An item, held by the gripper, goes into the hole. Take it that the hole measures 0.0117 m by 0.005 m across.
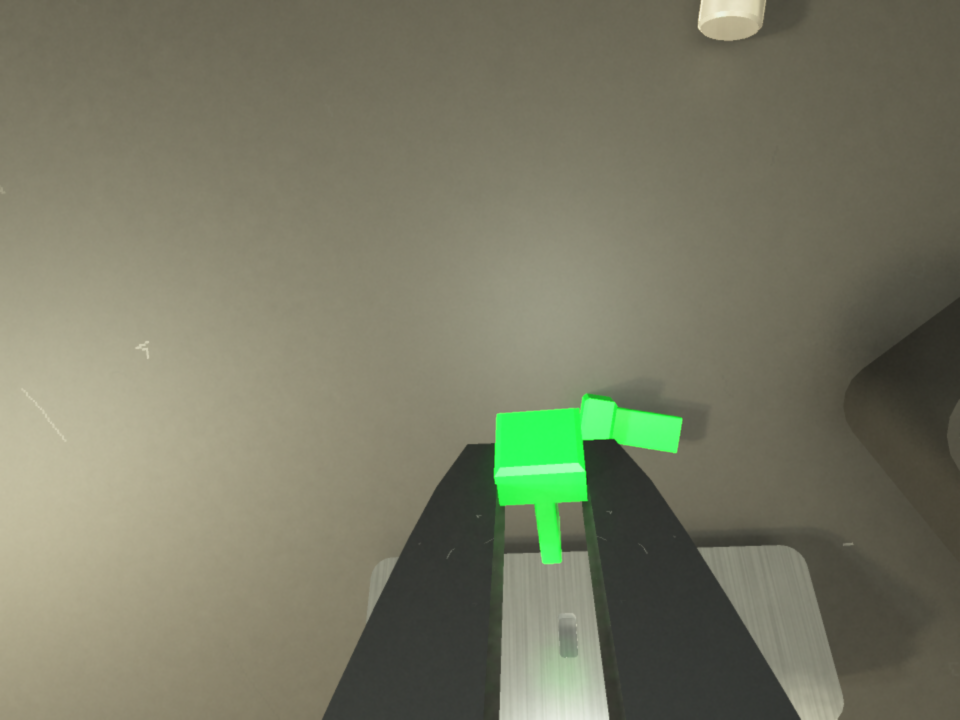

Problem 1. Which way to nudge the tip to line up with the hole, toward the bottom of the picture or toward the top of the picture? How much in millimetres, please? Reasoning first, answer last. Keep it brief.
Tip at (551, 540), hole at (567, 635)
Gap along the axis ≈ 71.1 mm
Pushed straight in, it lands at (560, 633)
Its miss has a component of 1.9 px toward the top of the picture
Scale that way ≈ 3.81 px/mm
Offset = 1.9 / 3.81 = 0.5 mm
So: 0.5 mm down
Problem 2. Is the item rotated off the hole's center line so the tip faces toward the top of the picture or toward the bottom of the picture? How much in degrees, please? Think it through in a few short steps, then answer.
Tip at (551, 540)
20 mm back along its center line: (542, 470)
If it were straight, that would be at (546, 496)
The difference has a component of 28.0 px toward the top of the picture
At about 5.41 px/mm, that's 28.0 / 5.41 = 5.2 mm
Its back end leans asin(5.2 / 20) = 15° that way, so its tip points toward the bottom of the picture
So: 15 degrees down
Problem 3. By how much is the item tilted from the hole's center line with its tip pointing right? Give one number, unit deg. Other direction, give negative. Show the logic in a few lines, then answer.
Tip at (551, 540)
20 mm back along its center line: (542, 470)
If it were straight, that would be at (546, 496)
The difference has a component of 2.9 px left
At about 5.89 px/mm, that's 2.9 / 5.89 = 0.5 mm
Its back end leans asin(0.5 / 20) = 1° that way, so its tip points right
So: 1
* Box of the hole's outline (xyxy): [557, 613, 578, 657]
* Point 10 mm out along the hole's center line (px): (567, 625)
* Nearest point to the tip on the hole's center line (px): (561, 542)
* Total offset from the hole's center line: 1.9 mm
